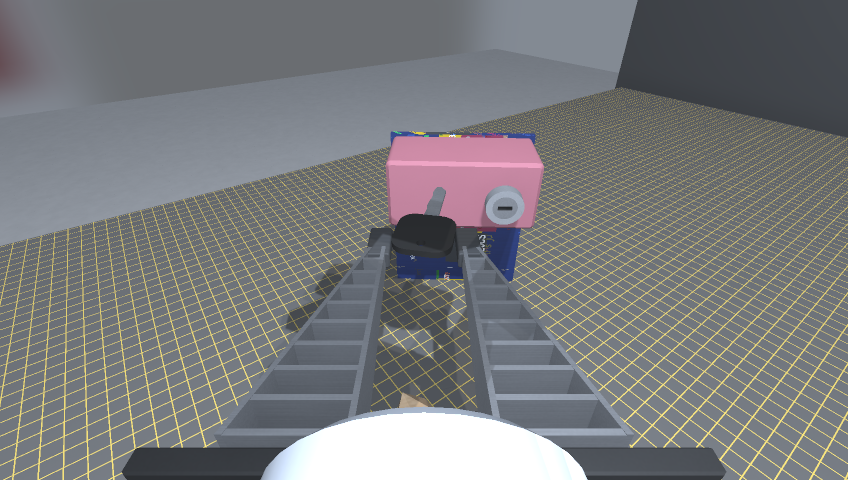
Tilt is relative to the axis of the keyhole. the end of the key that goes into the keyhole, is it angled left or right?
right
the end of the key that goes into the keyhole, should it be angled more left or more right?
left
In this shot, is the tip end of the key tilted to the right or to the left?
It's tilted to the right.
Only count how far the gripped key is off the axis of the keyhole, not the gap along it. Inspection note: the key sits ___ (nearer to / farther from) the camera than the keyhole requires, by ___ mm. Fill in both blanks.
Nearer to, 17.1 mm
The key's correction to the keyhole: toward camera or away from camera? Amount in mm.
Away from camera, 17.1 mm.
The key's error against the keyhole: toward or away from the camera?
Toward
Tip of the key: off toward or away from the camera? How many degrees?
Toward, 2°
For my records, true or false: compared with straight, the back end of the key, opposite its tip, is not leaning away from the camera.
False
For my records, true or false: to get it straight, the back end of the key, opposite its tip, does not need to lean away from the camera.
True
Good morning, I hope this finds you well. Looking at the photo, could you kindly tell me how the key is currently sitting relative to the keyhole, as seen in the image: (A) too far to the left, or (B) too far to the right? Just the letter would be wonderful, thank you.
A
